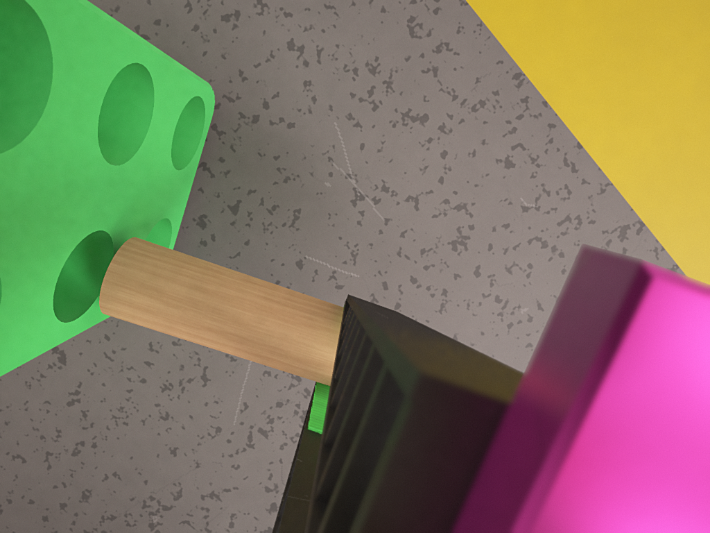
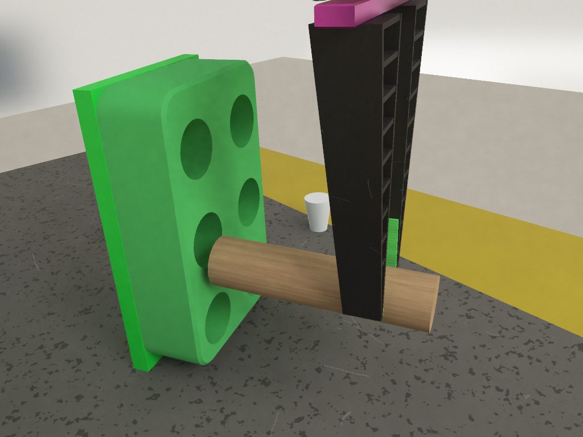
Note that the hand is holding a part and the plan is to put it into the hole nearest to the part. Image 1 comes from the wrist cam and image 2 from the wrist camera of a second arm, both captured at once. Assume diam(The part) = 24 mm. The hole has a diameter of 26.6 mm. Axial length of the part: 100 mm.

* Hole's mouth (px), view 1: (85, 276)
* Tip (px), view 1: (121, 275)
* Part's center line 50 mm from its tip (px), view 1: (284, 328)
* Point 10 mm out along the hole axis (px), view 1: (121, 288)
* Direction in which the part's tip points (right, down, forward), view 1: [-0.94, -0.33, -0.10]
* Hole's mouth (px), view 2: (208, 240)
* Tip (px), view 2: (220, 260)
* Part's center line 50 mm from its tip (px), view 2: (320, 280)
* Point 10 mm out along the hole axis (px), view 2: (227, 243)
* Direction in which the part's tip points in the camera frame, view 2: [-0.93, -0.16, 0.33]
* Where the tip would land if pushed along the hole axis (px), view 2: (210, 258)
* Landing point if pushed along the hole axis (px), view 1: (105, 269)
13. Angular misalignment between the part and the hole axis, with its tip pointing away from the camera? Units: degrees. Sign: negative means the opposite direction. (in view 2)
-1
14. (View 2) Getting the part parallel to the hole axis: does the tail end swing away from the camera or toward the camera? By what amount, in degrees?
Toward, 1°
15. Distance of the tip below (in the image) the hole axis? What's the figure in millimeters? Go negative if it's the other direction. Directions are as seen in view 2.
8.4
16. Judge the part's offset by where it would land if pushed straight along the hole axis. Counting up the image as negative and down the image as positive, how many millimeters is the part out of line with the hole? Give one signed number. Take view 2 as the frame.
+8.4 mm
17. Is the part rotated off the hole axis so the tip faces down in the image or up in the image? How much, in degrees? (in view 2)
Up, 2°
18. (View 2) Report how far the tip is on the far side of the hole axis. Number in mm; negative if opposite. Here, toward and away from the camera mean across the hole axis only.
5.3
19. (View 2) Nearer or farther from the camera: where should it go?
nearer
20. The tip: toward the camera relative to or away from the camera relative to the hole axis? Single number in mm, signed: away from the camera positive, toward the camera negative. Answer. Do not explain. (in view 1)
9.4
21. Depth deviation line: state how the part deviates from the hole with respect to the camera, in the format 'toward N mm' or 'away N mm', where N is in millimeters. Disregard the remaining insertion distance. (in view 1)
away 9.4 mm
